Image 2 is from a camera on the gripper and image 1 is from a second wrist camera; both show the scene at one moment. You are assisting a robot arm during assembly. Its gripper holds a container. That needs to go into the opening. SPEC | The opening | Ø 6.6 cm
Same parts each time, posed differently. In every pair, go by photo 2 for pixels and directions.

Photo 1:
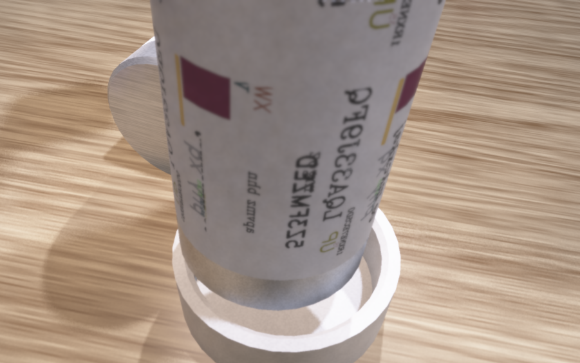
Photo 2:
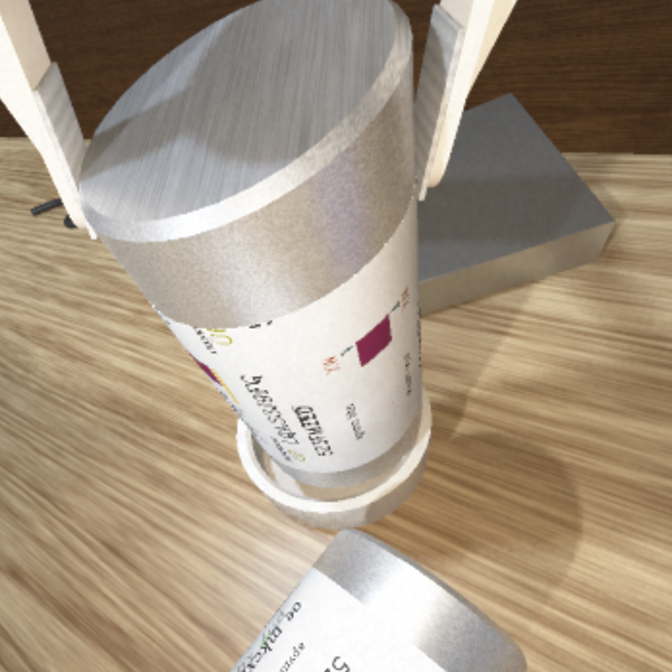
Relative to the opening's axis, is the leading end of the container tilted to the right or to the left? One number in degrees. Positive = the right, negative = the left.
3

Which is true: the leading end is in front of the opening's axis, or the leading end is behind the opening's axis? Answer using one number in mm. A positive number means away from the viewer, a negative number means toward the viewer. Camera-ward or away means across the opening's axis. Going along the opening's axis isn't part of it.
-3
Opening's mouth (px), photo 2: (327, 420)

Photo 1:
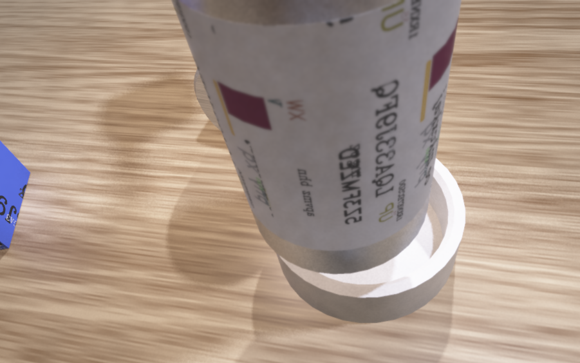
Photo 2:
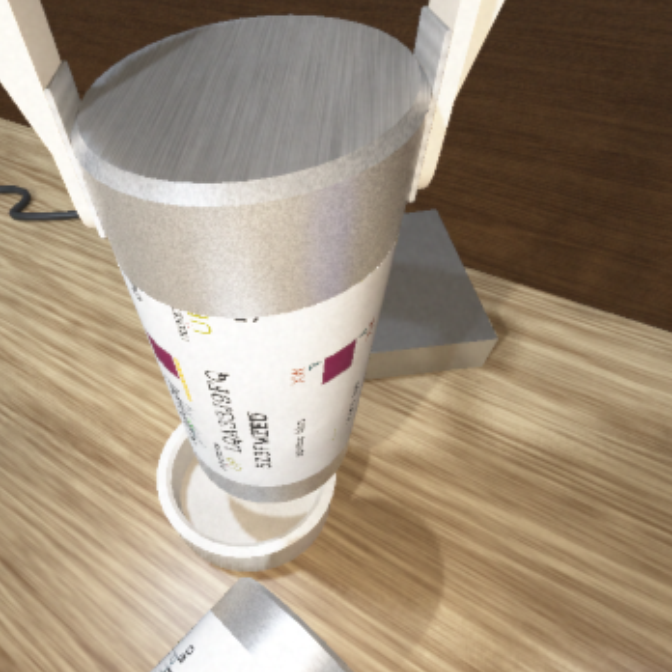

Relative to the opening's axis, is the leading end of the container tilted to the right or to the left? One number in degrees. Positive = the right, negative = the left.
0

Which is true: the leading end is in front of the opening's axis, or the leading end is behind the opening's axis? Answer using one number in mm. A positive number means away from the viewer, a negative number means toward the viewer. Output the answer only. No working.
4

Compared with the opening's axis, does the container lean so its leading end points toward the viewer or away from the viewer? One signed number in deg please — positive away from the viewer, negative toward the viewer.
0
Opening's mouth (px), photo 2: (244, 468)
